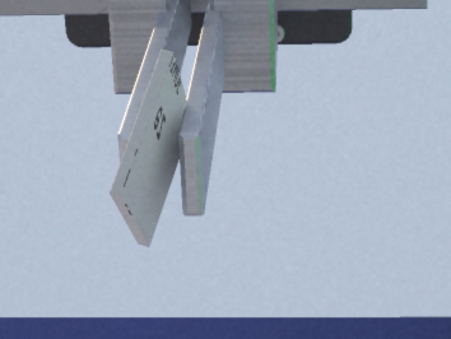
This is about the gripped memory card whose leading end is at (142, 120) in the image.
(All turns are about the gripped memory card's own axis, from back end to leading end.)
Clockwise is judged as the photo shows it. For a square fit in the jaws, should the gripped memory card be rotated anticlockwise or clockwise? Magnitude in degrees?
16.8 degrees anticlockwise

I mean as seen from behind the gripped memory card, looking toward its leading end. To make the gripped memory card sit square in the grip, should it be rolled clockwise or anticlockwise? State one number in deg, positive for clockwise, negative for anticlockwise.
16.8

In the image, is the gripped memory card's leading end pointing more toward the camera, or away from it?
Toward

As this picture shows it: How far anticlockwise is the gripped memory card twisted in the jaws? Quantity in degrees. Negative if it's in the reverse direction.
-16.8

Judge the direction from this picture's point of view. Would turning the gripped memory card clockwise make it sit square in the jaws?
No
